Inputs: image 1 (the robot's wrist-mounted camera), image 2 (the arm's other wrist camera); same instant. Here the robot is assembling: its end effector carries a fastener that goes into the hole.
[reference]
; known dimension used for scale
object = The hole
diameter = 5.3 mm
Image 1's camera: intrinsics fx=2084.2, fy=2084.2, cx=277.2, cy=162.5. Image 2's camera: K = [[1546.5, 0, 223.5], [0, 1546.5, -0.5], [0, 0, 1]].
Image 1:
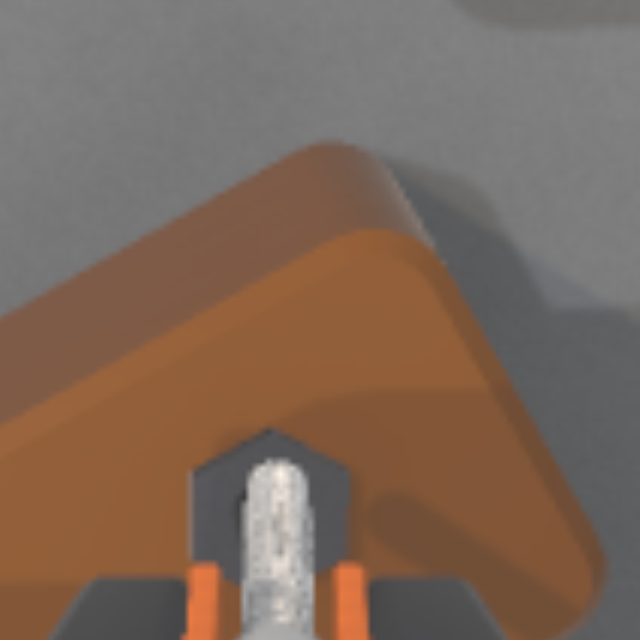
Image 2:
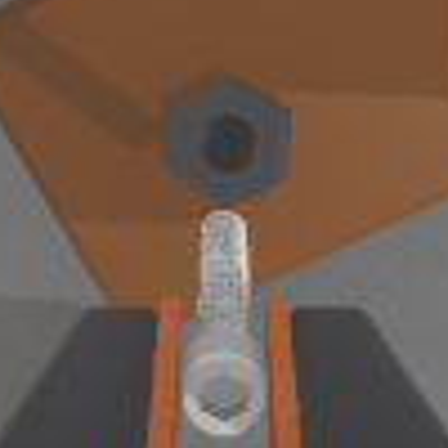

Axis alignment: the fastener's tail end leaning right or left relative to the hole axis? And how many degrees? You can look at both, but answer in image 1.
left, 5°
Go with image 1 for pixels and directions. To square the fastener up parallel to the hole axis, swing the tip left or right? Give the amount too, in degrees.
left, 5°
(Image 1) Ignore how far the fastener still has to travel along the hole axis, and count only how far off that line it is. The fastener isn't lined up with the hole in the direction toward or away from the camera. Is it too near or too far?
Too near
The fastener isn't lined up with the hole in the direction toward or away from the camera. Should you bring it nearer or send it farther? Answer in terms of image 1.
Farther
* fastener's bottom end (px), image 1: (277, 488)
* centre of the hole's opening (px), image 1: (270, 517)
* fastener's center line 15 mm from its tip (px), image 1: (277, 597)
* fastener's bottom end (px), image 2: (224, 230)
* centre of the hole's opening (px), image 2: (229, 144)
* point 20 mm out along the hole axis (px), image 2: (204, 231)
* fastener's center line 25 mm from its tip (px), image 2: (224, 374)
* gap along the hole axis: 7.1 mm
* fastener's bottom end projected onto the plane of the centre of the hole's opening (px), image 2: (231, 200)
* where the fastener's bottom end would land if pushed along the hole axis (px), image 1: (267, 444)
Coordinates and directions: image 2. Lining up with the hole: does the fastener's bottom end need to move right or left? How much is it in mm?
left, 1.5 mm
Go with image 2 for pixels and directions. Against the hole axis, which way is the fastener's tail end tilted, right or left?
right
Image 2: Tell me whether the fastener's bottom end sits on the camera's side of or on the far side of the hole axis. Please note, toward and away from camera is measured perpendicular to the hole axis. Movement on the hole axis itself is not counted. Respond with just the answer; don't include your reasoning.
far side
